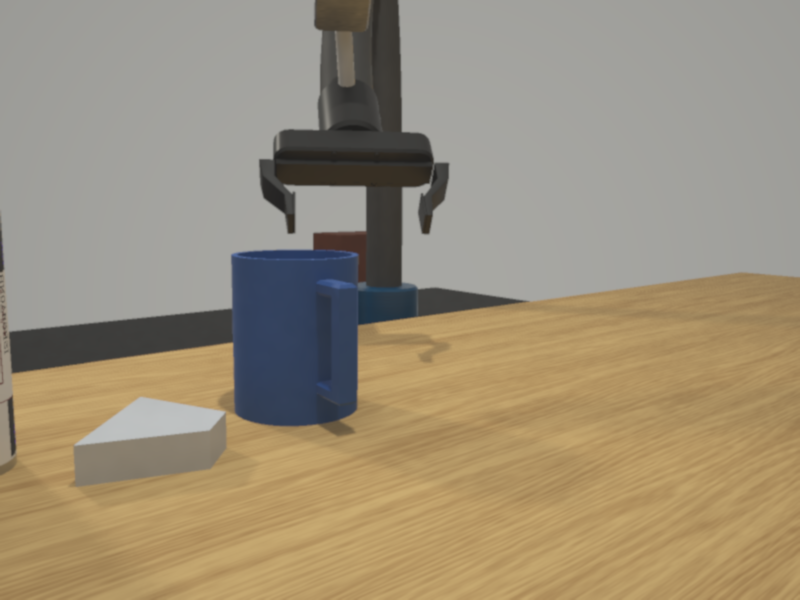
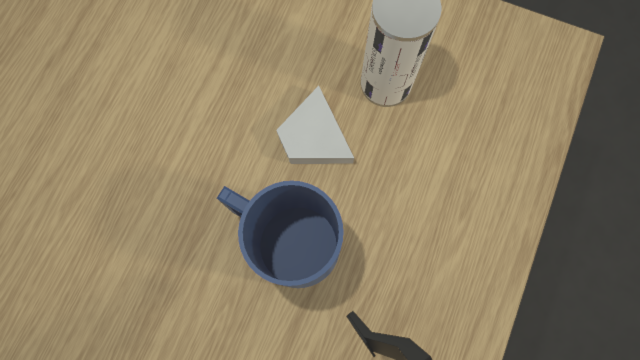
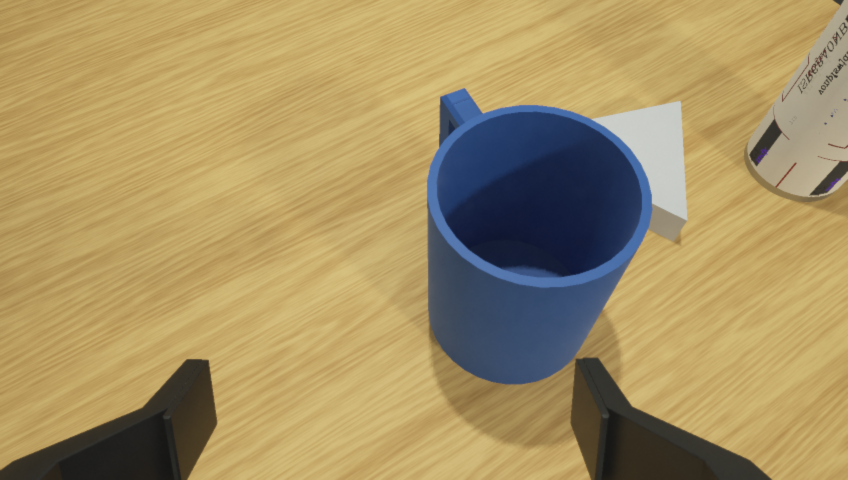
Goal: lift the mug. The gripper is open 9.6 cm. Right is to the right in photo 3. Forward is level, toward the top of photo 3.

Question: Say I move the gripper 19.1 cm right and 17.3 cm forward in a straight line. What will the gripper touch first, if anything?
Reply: The can
